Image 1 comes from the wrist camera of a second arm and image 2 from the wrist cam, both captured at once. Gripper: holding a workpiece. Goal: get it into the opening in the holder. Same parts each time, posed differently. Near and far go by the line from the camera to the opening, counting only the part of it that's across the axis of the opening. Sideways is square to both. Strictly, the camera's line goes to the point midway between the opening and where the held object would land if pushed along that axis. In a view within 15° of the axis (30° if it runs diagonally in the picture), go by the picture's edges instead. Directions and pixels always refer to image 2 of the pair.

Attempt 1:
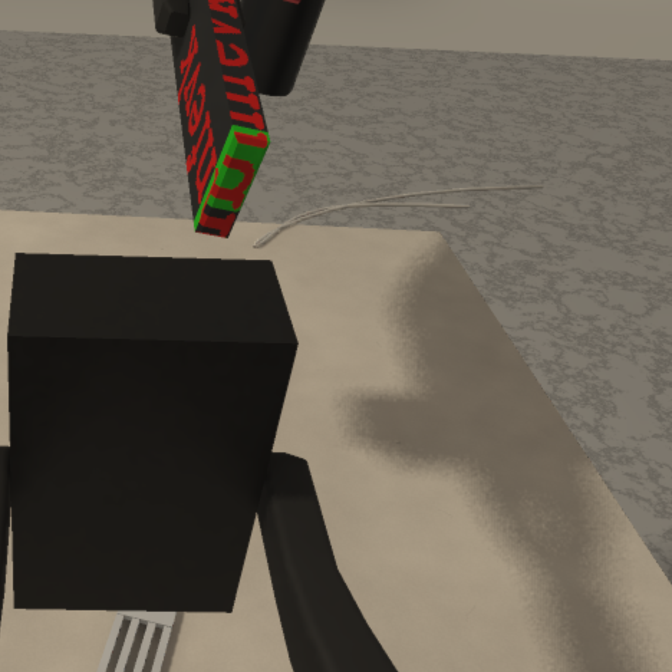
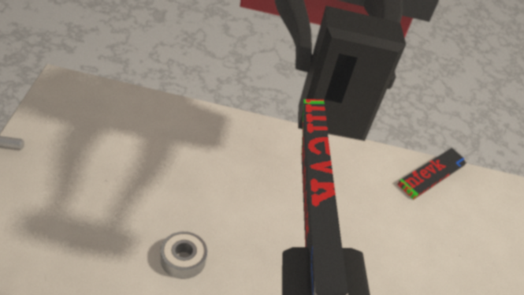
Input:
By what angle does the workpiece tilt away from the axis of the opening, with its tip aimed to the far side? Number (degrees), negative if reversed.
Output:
8

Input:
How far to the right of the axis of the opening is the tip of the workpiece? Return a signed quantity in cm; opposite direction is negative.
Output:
-1.05

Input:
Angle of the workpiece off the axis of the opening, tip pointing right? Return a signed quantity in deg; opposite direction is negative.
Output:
-2

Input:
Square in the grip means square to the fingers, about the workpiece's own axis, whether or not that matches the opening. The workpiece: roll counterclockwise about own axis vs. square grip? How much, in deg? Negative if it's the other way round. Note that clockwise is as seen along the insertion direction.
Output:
0

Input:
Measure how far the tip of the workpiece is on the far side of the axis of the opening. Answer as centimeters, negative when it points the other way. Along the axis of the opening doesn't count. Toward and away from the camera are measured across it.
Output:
-0.89

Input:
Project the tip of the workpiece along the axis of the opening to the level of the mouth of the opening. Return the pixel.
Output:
(310, 60)

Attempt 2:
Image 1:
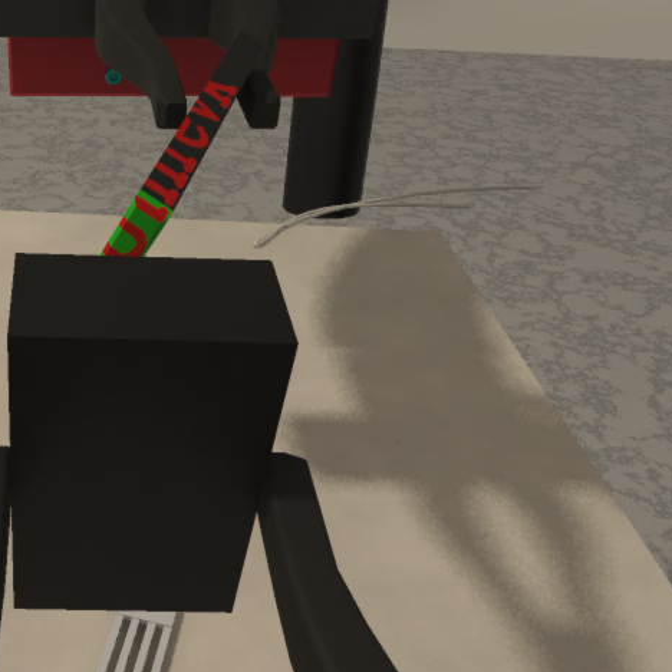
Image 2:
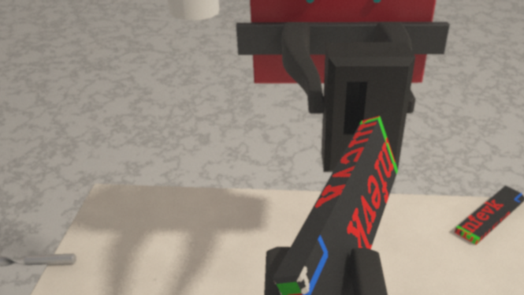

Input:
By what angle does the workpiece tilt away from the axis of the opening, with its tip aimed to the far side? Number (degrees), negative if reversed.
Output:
9

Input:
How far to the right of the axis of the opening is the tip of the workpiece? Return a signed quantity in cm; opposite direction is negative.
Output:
0.46

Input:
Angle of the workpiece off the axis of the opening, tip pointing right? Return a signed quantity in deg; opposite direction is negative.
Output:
18

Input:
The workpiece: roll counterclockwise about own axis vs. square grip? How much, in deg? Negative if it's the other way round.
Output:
26

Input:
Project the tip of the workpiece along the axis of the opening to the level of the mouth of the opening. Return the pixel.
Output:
(368, 109)

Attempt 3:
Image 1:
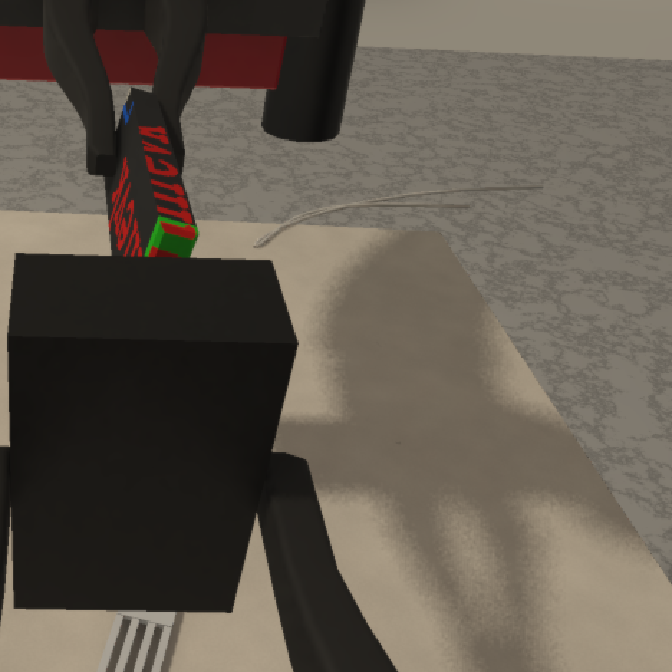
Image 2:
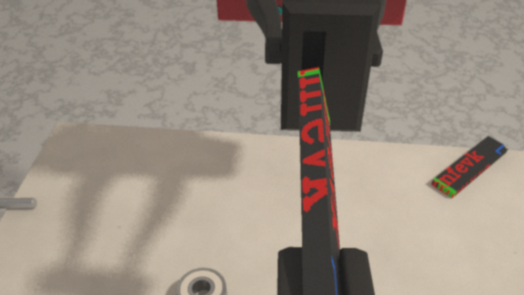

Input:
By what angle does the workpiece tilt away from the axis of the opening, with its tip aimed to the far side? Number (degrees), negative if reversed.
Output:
-7

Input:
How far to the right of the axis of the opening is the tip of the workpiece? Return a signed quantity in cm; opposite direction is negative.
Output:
-0.03

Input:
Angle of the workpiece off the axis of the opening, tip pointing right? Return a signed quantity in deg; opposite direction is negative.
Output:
1

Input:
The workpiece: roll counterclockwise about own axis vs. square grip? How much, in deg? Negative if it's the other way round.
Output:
14

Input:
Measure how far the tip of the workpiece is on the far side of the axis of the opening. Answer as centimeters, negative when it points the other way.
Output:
0.05

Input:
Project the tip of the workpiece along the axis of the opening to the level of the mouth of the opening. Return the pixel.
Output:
(312, 64)

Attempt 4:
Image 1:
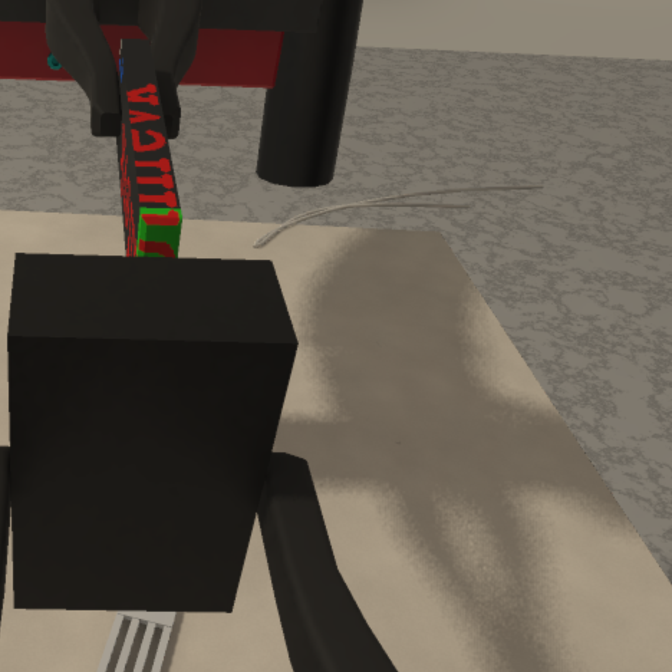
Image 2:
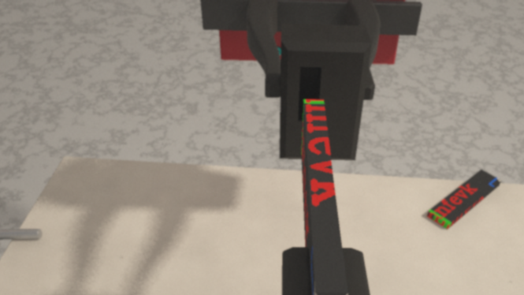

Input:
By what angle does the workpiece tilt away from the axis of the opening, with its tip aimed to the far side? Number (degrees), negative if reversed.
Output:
0

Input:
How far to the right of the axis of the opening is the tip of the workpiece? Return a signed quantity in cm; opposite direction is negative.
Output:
0.00

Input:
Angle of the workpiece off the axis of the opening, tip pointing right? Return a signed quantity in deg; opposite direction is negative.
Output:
0

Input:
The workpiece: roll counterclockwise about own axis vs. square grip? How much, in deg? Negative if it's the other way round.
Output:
0

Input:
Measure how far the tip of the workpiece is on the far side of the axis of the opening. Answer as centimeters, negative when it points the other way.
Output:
0.00

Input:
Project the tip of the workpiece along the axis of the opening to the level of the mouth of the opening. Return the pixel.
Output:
(309, 95)

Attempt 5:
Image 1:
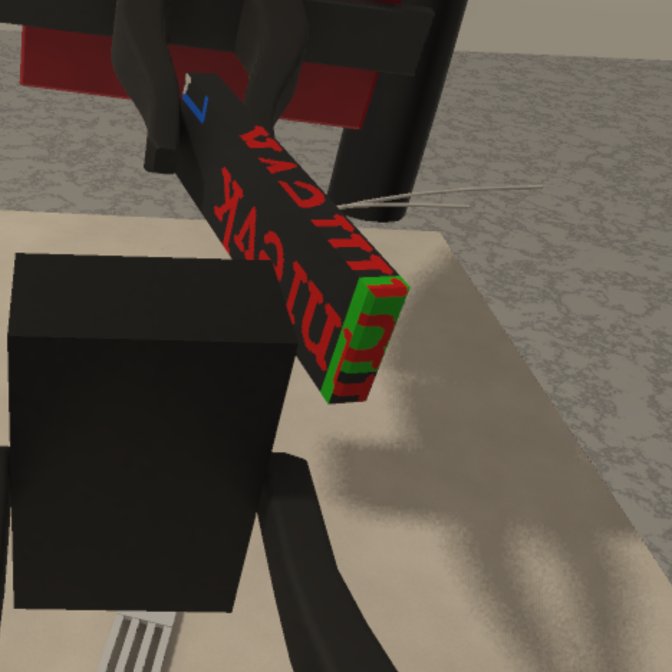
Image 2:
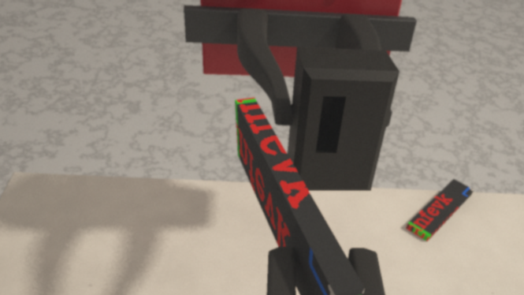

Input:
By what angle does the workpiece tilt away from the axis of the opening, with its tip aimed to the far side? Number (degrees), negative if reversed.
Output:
-4

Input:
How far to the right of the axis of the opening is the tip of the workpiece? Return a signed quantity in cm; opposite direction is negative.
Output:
-2.57

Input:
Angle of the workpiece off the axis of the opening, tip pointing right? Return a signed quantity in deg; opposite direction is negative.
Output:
-12

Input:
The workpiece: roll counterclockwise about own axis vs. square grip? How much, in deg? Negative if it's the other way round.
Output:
0

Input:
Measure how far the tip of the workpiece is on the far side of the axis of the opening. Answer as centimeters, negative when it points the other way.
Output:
-0.82

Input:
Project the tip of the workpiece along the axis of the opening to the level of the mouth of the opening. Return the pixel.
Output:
(244, 121)

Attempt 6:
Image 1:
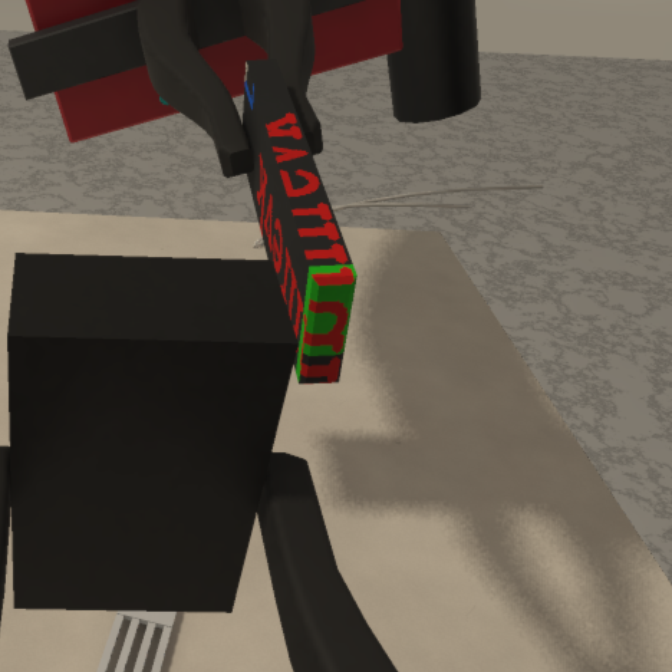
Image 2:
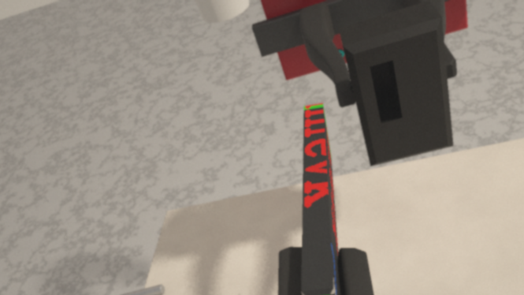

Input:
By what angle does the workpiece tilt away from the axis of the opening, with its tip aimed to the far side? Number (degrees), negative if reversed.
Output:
2

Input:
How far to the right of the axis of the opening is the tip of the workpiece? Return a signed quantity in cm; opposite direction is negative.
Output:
-2.32

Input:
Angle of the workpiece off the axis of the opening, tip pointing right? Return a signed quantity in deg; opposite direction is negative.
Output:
1

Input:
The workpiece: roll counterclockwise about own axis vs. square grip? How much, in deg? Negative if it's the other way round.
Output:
12

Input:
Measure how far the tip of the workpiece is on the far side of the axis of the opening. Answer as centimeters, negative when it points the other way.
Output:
0.18

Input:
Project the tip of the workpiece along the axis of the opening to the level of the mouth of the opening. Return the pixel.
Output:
(316, 116)
